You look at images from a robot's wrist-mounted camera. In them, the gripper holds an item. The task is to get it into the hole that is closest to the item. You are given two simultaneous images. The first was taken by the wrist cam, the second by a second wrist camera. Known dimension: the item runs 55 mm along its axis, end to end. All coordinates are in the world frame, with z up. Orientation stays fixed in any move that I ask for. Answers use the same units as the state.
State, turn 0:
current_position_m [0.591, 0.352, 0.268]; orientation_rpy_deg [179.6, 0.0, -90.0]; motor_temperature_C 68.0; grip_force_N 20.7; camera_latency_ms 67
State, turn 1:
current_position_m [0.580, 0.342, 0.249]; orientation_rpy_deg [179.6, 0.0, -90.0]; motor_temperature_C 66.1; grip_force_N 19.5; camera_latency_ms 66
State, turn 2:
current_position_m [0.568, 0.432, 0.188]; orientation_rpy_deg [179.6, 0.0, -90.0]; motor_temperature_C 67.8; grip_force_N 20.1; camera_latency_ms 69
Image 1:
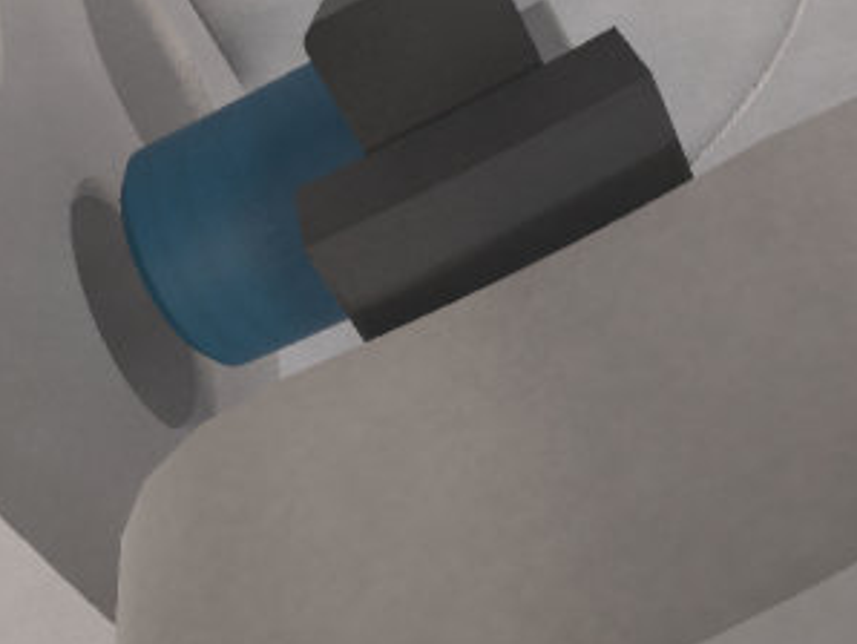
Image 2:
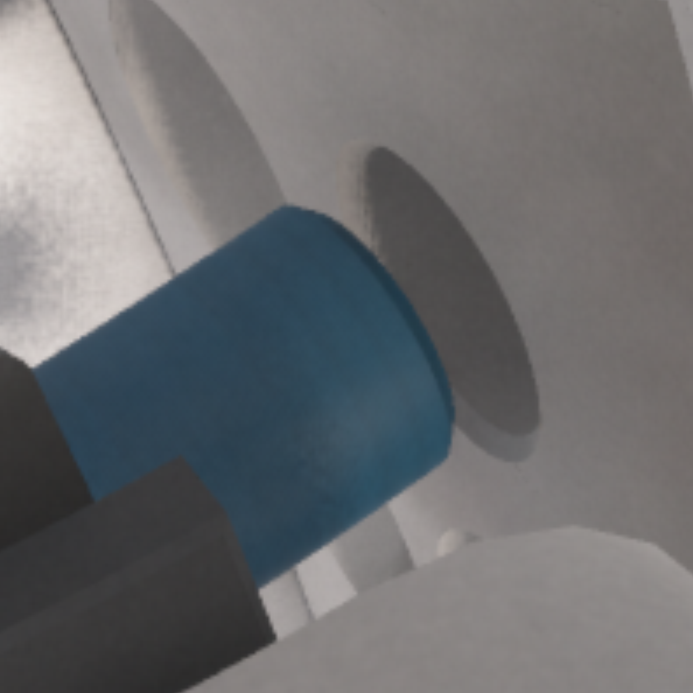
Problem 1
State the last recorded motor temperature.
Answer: 67.8 C

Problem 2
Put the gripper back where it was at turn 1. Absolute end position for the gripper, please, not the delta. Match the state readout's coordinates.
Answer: [0.580, 0.342, 0.249]
